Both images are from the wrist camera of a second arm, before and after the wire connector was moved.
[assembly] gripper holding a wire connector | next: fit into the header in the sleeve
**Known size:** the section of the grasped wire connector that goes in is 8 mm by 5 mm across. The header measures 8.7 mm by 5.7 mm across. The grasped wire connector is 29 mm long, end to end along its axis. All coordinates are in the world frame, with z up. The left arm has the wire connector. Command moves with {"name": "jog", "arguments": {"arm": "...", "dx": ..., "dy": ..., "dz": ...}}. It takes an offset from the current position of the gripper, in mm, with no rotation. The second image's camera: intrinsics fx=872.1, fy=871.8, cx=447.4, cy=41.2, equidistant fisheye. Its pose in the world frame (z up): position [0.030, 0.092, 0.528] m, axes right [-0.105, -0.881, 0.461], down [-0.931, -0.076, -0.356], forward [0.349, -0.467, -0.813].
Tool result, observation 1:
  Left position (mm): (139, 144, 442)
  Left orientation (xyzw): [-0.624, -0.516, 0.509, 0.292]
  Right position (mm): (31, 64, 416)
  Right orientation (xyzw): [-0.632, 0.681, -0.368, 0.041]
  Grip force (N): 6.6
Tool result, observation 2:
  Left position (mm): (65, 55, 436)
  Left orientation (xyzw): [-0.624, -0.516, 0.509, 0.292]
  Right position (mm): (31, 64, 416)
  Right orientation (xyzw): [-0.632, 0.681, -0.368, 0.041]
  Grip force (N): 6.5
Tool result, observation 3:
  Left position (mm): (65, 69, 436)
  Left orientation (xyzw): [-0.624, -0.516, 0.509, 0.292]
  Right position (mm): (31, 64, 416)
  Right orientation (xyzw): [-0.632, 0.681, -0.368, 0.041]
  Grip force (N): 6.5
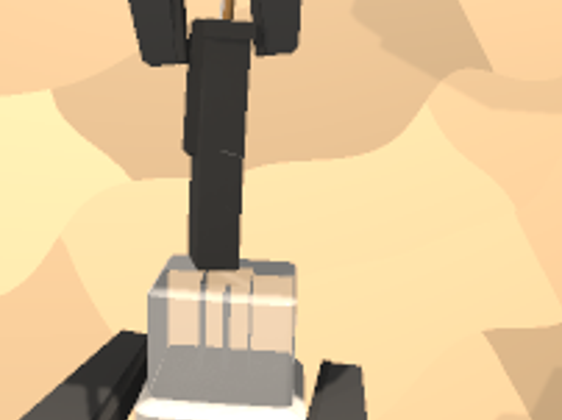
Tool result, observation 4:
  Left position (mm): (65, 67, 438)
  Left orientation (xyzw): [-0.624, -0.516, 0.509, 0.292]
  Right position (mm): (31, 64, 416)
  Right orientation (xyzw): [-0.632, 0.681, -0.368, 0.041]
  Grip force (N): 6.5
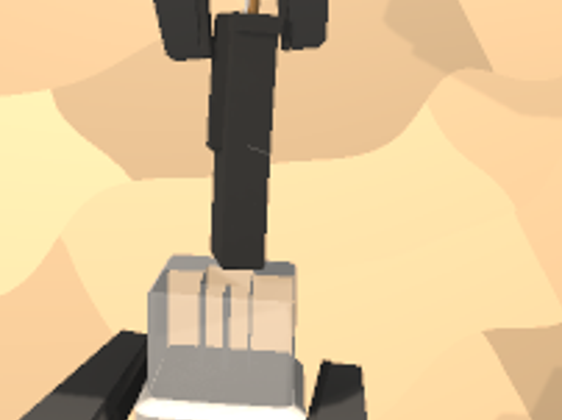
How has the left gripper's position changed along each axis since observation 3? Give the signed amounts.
(0, -2, 2)
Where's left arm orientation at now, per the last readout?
[-0.624, -0.516, 0.509, 0.292]
